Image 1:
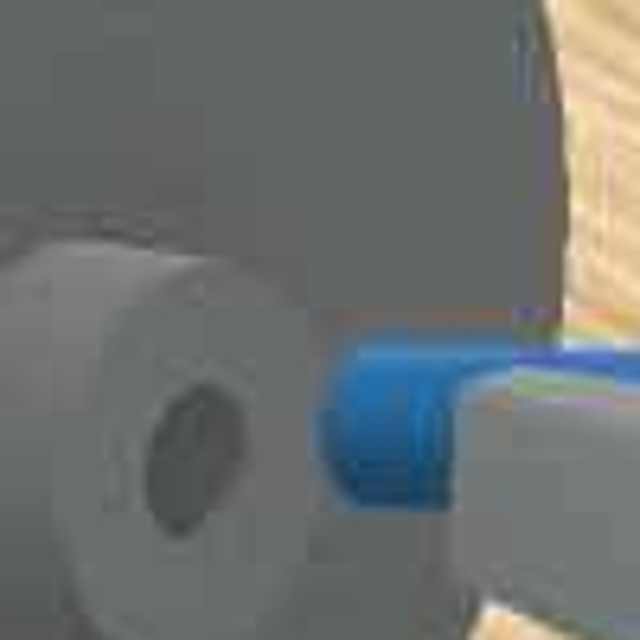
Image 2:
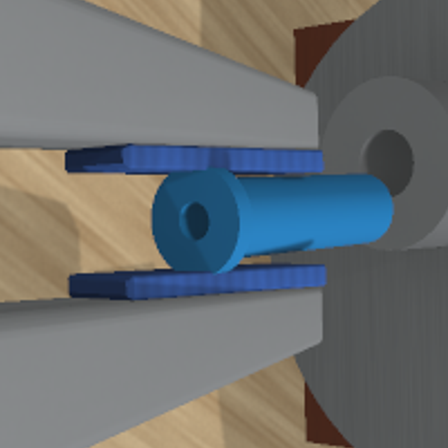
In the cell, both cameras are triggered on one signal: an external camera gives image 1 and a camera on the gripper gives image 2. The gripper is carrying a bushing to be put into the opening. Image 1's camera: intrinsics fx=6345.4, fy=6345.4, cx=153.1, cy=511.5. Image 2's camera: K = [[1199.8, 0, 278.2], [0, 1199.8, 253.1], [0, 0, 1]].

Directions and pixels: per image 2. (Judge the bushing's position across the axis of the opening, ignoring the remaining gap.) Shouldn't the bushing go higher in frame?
Yes

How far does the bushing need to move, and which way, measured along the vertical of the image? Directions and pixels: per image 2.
5 mm toward the top

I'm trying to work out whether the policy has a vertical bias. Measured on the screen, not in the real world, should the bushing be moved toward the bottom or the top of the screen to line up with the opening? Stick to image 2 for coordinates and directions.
Top

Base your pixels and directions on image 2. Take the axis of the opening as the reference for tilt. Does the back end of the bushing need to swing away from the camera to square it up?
Yes

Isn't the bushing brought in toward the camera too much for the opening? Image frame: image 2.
Yes
